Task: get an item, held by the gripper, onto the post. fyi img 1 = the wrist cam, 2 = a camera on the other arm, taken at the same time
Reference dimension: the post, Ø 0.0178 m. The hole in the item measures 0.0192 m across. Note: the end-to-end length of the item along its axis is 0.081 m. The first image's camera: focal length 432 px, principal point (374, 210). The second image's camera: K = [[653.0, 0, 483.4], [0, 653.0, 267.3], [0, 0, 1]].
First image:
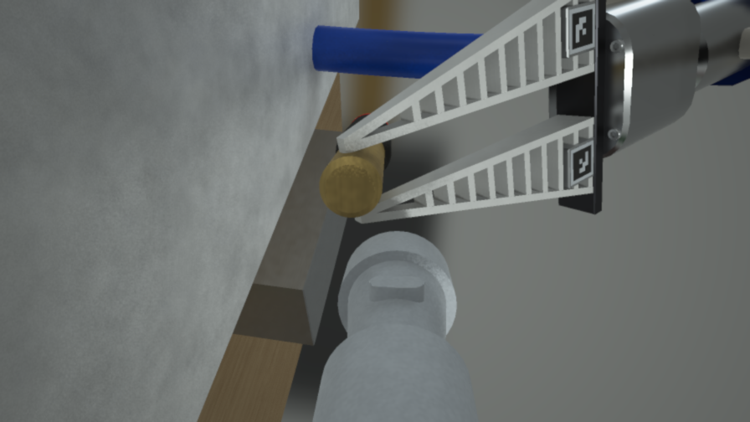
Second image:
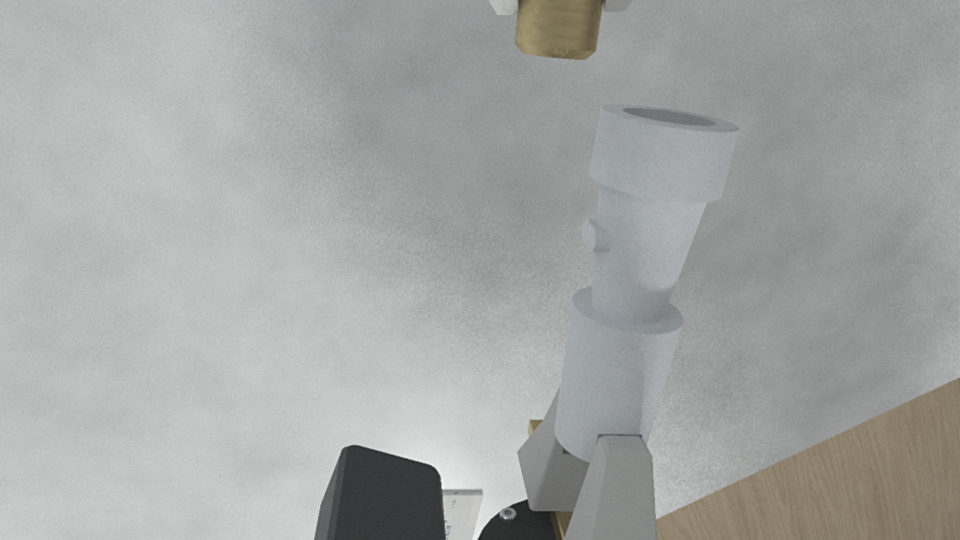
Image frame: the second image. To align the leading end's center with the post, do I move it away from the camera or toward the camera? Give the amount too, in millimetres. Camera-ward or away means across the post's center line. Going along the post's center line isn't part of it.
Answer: Away, 5.8 mm
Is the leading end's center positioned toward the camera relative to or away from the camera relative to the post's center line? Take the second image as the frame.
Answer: Toward
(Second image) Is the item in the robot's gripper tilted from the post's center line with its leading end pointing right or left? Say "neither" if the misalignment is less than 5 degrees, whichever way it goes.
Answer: neither
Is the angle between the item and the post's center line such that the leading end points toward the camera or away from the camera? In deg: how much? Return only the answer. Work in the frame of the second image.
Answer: Toward, 1 degree
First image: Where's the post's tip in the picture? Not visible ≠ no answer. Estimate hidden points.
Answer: (350, 189)
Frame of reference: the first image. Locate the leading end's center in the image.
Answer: (397, 280)
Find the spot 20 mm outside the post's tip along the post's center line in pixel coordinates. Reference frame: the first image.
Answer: (342, 210)
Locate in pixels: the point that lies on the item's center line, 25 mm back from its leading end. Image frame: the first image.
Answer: (396, 330)
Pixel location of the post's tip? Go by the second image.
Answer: (553, 56)
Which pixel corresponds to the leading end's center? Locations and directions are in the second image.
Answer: (668, 116)
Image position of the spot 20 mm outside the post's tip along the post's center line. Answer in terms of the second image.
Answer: (542, 148)
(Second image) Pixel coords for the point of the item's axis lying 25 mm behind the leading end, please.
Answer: (644, 229)
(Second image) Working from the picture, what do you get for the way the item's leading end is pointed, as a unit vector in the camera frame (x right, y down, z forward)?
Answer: [0.11, -0.92, -0.37]
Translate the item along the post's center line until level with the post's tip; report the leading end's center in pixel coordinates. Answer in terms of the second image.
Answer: (677, 71)
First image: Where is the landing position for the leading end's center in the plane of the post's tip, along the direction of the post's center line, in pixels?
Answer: (396, 266)
